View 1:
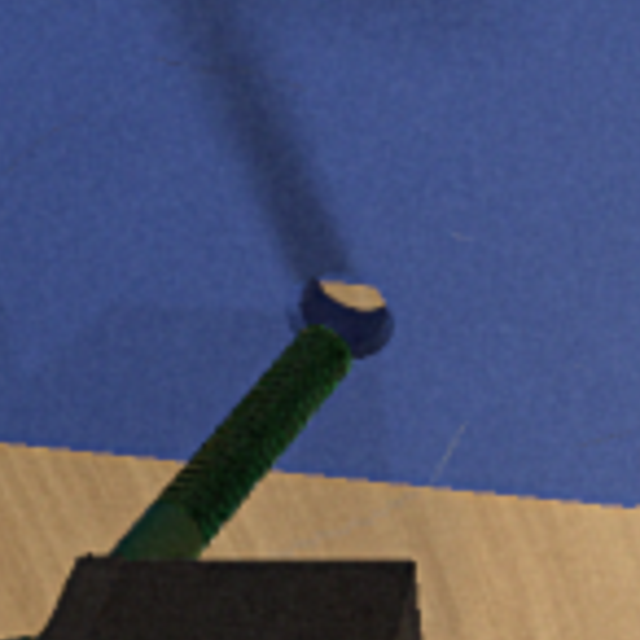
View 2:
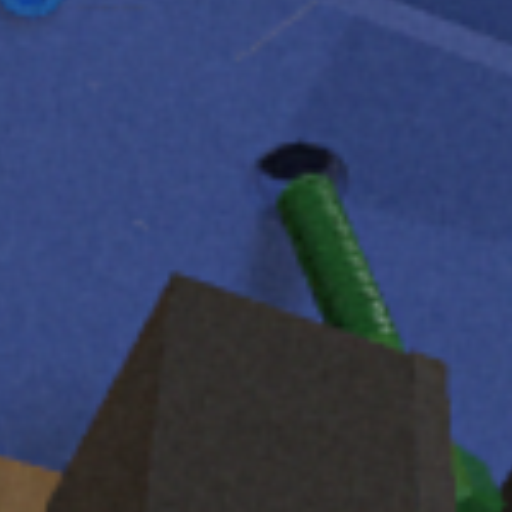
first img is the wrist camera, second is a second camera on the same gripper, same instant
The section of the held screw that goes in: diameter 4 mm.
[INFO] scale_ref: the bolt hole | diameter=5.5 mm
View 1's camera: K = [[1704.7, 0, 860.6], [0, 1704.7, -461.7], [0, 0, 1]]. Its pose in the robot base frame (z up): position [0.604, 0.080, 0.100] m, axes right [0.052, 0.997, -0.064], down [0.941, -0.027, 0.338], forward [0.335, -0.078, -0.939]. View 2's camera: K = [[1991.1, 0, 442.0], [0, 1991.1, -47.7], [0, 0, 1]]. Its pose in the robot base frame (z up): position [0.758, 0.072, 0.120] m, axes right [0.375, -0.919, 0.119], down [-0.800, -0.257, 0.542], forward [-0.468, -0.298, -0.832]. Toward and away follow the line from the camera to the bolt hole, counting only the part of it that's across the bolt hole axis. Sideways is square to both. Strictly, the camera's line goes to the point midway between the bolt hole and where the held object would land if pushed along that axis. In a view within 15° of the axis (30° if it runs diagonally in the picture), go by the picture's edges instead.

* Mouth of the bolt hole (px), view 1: (339, 317)
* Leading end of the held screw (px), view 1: (327, 348)
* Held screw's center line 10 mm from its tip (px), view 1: (217, 480)
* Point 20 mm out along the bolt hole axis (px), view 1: (200, 621)
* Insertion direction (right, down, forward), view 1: [0.06, -0.34, 0.94]
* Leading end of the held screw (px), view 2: (304, 195)
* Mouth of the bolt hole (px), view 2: (297, 183)
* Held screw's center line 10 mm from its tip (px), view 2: (353, 312)
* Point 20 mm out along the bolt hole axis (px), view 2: (317, 410)
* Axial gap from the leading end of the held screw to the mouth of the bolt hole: 1.9 mm
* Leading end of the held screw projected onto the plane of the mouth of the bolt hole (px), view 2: (303, 177)
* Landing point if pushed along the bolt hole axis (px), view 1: (338, 325)
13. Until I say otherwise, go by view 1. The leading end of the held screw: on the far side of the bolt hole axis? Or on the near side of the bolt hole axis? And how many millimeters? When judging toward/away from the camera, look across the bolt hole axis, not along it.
0.6 mm to the far side
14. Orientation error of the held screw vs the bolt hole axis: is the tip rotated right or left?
Right
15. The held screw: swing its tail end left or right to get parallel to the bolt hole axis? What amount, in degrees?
14 degrees right
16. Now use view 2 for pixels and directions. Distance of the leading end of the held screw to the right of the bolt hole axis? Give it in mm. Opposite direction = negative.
0.4
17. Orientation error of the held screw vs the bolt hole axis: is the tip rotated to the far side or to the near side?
Near side
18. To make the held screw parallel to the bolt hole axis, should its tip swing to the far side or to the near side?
Far side
